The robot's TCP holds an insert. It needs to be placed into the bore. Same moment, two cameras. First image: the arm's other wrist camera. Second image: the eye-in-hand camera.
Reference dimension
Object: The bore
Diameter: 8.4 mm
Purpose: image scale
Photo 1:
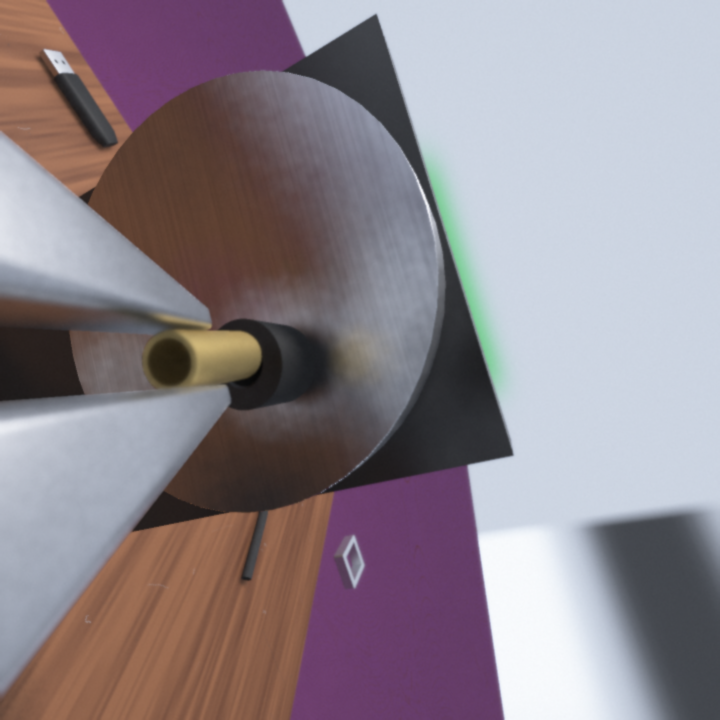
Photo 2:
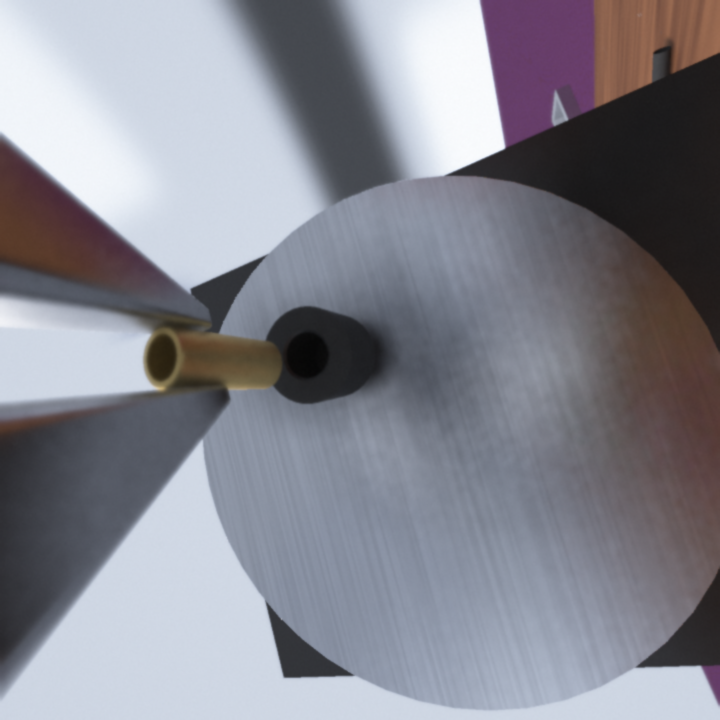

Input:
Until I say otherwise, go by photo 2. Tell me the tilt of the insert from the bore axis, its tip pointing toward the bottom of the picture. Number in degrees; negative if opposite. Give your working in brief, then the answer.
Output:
Tip at (262, 364)
10 mm back along its center line: (214, 361)
If it were straight, that would be at (223, 365)
The difference has a component of 4.2 px toward the top of the picture
At about 6.97 px/mm, that's 4.2 / 6.97 = 0.6 mm
Its back end leans asin(0.6 / 10) = 3° that way, so its tip points toward the bottom of the picture
Answer: 3

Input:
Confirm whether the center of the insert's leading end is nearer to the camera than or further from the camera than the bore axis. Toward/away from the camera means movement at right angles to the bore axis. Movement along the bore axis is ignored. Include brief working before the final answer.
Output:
Photo 2: tip at (262, 364), bore at (305, 355)
Photo 1: tip at (238, 355), bore at (241, 364)
Let g be the gap along the axis, d the offset away from photo 2's camera, and s the offset downward in photo 2
s ≈ 1.7 mm
In photo 2 it looks 7.0 mm out along the axis: 0.46 g + 0.89 d - 0.02 s = 7.0
In photo 1 it looks 0.5 mm out along the axis: 0.59 g - 0.81 d - 0.02 s = 0.5
Solving: g = 6.9 mm, d = 4.3 mm
Answer: Further

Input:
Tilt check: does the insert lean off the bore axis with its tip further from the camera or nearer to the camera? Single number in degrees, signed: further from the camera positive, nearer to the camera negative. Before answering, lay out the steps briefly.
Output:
If it were straight, the insert would be seen about 33° from end-on
It's seen about 43° from end-on
Its back end leans 43 - 33 = 10° further from the camera, so its tip points nearer to the camera
Answer: -10
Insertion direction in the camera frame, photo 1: [0.33, 0.00, 0.94]
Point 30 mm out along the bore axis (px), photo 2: (175, 351)
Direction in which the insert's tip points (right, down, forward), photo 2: [0.48, 0.06, 0.87]
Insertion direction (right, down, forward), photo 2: [0.33, 0.00, 0.94]
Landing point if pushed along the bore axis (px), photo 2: (284, 364)
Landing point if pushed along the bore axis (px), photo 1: (261, 355)

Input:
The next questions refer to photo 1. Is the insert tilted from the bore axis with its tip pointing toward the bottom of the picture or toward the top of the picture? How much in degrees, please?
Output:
3 degrees up

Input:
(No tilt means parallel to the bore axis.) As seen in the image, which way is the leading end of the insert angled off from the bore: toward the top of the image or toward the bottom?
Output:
top
